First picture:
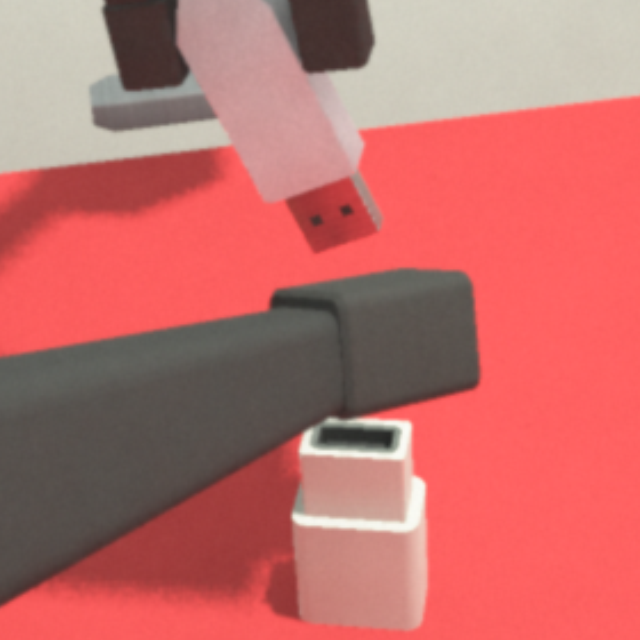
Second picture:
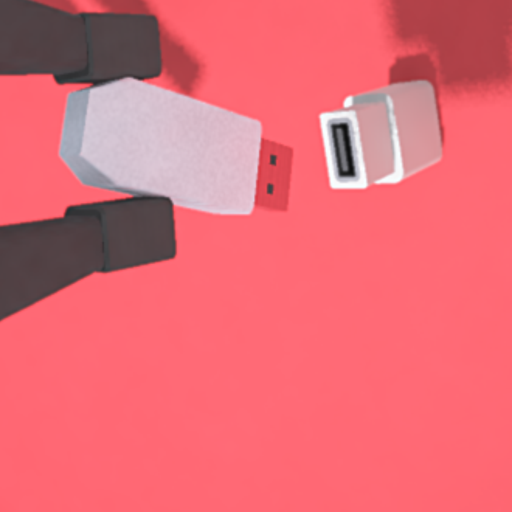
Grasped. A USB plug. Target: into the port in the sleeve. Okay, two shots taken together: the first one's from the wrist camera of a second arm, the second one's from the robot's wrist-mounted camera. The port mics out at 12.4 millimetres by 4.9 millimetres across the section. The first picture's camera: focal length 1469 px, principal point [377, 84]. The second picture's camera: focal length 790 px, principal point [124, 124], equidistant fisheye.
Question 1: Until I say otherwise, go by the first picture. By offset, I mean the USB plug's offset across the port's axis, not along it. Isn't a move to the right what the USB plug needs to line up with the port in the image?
No
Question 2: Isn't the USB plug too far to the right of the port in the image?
Yes
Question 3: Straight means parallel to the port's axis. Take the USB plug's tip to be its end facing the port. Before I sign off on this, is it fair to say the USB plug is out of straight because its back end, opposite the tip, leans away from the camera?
Yes
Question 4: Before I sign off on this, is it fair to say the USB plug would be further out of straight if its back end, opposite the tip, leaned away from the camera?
Yes
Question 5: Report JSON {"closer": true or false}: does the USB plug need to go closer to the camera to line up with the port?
{"closer": true}
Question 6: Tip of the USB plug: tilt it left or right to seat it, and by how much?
Left by 23°
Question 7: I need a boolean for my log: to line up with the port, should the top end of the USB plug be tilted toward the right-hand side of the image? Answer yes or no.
yes
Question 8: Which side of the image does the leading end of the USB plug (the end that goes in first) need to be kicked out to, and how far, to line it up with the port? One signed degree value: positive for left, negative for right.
23°
